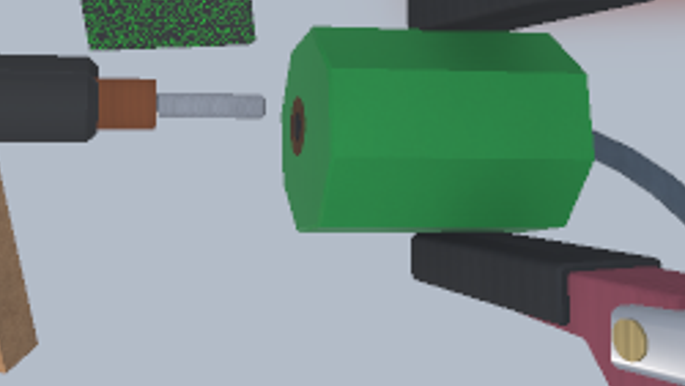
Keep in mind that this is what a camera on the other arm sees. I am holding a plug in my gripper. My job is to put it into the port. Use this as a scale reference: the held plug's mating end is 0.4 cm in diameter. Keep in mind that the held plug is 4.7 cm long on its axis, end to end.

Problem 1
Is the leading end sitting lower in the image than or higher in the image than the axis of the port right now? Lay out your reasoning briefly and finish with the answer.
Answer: Leading end at (264, 106), port at (297, 126)
Gap along the axis ≈ 5.8 mm
Pushed straight in, it lands at (299, 107)
Its miss has a component of 19.3 px up in the image
Scale that way ≈ 6.07 px/mm
Offset = 19.3 / 6.07 = 3.2 mm
So: Higher

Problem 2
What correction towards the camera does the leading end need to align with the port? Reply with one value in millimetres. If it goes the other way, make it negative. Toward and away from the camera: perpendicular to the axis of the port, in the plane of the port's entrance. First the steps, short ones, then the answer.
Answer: Leading end at (264, 106), port at (297, 126)
Gap along the axis ≈ 5.8 mm
Pushed straight in, it lands at (299, 107)
Its miss has a component of 1.2 px towards the camera
Scale that way ≈ 1.46 px/mm
Offset = 1.2 / 1.46 = 0.8 mm
So: -0.8

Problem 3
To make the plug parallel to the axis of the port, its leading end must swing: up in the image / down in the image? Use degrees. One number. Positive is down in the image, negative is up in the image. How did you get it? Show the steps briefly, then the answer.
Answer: Leading end at (264, 106)
20 mm back along its center line: (142, 104)
If it were straight, that would be at (142, 104)
The difference has a component of 0.2 px down in the image
At about 6.23 px/mm, that's 0.2 / 6.23 = 0.0 mm
Its back end leans asin(0.0 / 20) = 0° that way
So: 0
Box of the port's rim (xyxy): [294, 111, 301, 140]
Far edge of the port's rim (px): (294, 126)
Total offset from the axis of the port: 3.3 mm
